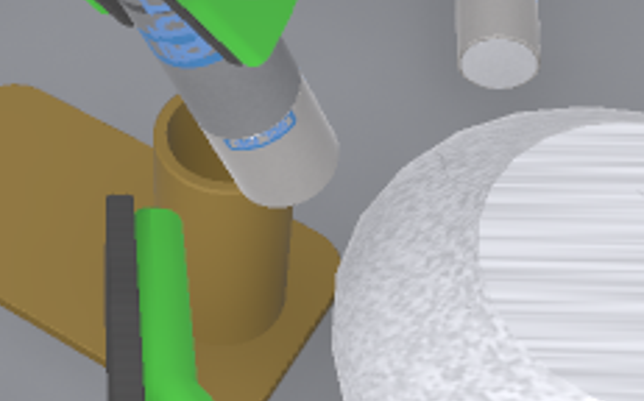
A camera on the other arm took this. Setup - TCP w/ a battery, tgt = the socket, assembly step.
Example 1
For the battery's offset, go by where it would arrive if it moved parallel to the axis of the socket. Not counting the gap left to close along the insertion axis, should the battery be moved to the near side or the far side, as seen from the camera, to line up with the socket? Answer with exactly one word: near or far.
far
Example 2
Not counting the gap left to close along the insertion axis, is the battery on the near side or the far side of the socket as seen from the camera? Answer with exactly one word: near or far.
near
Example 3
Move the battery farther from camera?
Yes
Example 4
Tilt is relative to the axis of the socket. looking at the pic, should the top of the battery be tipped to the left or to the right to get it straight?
right
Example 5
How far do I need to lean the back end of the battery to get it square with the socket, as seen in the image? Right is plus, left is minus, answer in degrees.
21°
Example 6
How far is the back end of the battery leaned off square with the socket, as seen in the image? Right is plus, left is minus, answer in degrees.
-21°
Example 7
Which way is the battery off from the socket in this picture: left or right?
right
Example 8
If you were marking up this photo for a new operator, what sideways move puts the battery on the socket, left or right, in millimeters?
Left, 8.5 mm
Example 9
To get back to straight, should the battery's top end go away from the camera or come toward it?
Away
